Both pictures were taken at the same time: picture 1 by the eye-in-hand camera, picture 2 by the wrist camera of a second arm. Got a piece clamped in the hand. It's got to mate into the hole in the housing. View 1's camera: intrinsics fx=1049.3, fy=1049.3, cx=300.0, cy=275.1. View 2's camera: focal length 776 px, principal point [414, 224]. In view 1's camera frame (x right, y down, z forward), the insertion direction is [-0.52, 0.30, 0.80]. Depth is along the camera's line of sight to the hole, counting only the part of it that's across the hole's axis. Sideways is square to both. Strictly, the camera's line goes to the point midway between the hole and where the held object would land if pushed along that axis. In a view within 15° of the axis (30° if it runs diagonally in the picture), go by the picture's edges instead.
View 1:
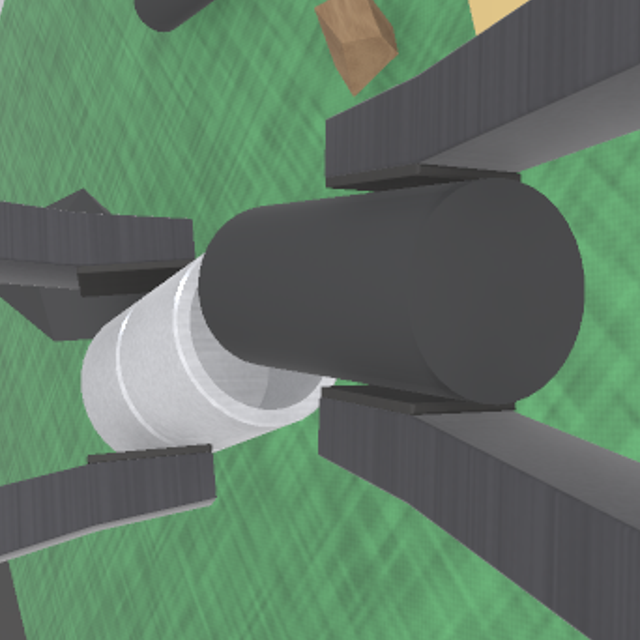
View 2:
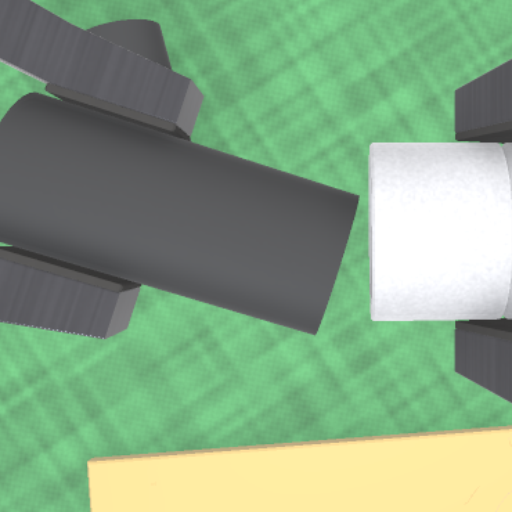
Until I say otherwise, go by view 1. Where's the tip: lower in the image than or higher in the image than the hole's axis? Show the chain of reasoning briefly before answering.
Tip at [272, 285], hole at [262, 330]
Gap along the axis ≈ 4.8 mm
Pushed straight in, it lands at [254, 296]
Its miss has a component of 33.7 px toward the top of the picture
Scale that way ≈ 7.39 px/mm
Offset = 33.7 / 7.39 = 4.6 mm
Answer: higher

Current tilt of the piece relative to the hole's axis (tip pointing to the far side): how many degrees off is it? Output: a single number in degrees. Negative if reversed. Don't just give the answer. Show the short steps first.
Tip at [272, 285]
30 mm back along its center line: [400, 288]
If it were straight, that would be at [407, 204]
The difference has a component of 38.1 px to the near side
At about 6.86 px/mm, that's 38.1 / 6.86 = 5.6 mm
Its tail end leans asin(5.6 / 30) = 11° that way, so its tip points to the far side
Answer: 11

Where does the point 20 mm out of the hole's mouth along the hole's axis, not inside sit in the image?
[344, 286]

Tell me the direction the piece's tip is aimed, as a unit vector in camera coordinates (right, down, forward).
[-0.48, 0.00, 0.88]

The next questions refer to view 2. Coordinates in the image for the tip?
[337, 264]

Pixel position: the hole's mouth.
[370, 231]

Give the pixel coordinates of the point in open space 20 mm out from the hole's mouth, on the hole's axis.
[231, 233]

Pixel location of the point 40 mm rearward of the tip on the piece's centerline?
[62, 180]

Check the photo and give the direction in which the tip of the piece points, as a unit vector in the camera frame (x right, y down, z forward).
[0.95, 0.30, 0.12]

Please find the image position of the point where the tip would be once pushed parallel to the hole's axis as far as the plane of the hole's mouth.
[370, 264]

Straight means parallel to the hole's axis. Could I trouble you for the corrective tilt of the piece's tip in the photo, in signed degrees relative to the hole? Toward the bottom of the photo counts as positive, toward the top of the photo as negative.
-18°
